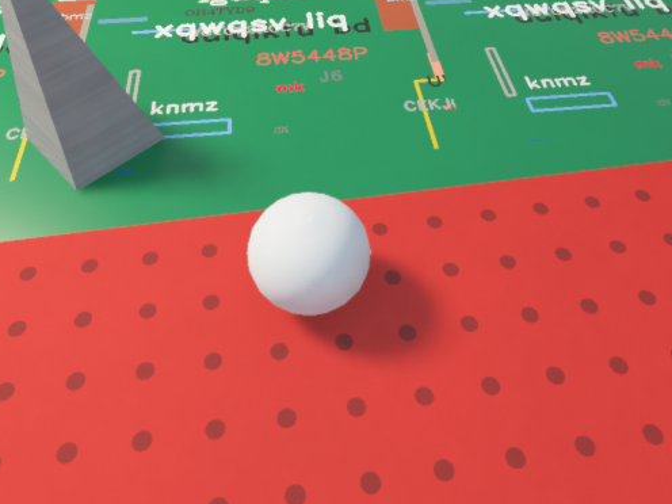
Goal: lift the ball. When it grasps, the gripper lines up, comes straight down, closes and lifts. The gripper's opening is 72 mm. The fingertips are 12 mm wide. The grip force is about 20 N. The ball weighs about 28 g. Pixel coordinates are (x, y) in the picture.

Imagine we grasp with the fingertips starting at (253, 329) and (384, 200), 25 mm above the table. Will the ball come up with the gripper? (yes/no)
yes
